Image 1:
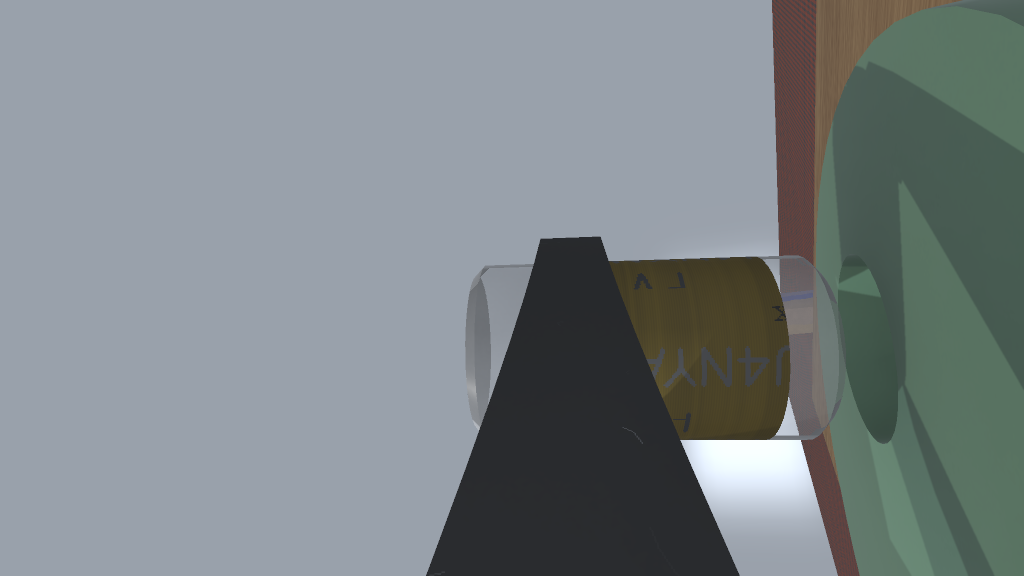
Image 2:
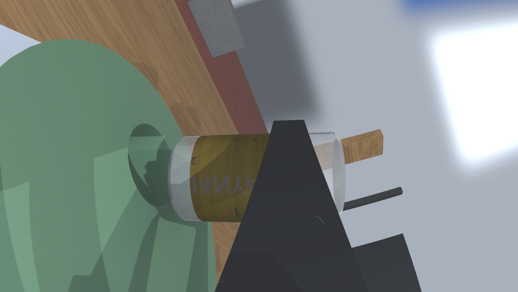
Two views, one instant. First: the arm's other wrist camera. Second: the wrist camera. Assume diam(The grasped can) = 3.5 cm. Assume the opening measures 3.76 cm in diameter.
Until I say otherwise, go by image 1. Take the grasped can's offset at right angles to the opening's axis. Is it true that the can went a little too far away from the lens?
No
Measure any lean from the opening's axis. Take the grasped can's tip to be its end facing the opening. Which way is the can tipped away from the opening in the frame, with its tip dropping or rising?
dropping
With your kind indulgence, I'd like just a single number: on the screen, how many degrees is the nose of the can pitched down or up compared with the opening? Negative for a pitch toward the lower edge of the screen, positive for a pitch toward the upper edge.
-4°
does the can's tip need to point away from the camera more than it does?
no
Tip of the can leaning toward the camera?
No
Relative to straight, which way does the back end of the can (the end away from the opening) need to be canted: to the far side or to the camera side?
Far side
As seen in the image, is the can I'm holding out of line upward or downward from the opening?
upward
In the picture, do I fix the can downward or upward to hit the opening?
Fix it downward in the picture.
